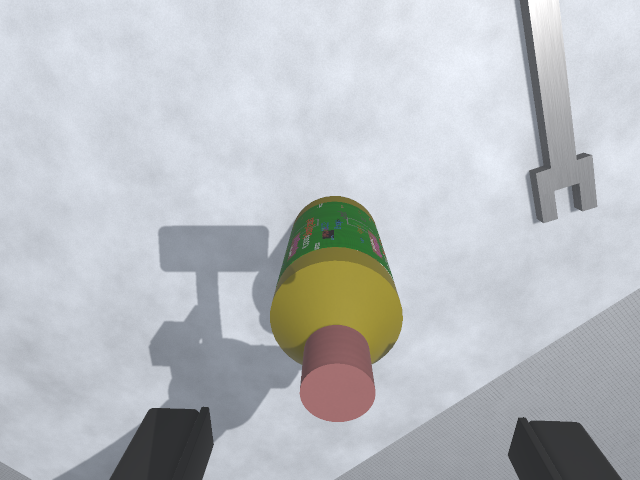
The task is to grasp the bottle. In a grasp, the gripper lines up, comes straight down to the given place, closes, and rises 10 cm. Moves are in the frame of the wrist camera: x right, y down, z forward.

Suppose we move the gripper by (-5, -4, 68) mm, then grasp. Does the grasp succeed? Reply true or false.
true

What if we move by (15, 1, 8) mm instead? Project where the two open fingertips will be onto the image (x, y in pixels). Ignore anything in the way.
(272, 413) and (549, 422)

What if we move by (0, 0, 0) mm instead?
(213, 425) and (513, 435)

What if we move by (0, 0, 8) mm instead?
(220, 410) and (496, 420)
